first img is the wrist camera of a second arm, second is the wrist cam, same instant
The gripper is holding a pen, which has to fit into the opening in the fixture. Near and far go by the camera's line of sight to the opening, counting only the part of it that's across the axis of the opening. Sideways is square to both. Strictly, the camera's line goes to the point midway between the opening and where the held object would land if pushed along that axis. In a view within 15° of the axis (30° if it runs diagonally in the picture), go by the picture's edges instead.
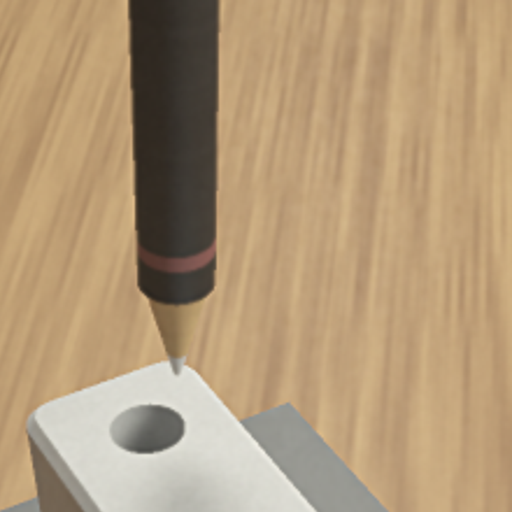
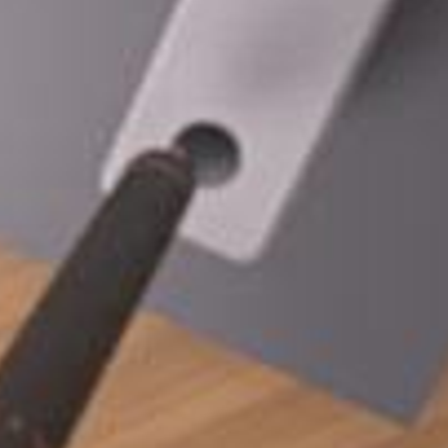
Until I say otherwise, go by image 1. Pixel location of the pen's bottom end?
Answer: (177, 373)
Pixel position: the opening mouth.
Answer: (147, 428)
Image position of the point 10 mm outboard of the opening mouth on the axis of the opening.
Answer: (141, 356)
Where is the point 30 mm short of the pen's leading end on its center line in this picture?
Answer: (175, 121)
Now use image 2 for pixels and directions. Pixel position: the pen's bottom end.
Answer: (178, 151)
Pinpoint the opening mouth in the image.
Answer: (205, 155)
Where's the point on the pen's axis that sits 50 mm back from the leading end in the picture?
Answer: (82, 316)
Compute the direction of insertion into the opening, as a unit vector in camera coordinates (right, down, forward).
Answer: [0.12, -0.40, 0.91]
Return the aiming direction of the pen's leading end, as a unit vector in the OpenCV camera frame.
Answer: [0.12, -0.34, 0.93]
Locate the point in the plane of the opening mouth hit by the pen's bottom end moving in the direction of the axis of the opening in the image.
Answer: (190, 127)
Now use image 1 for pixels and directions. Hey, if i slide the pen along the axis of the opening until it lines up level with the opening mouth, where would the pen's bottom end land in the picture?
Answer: (181, 431)
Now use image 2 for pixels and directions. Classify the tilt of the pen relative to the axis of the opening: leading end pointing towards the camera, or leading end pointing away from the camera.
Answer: Away
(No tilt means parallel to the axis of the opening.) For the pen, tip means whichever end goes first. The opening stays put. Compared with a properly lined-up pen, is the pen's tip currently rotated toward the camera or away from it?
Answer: The tip is rotated 3° away from the camera.
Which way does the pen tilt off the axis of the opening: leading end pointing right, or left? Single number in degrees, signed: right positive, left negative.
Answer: 1
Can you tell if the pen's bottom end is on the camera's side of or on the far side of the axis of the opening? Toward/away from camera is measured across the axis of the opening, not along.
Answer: Camera's side
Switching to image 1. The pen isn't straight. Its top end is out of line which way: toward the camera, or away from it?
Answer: toward
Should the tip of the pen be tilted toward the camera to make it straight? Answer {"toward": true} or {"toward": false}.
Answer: {"toward": true}
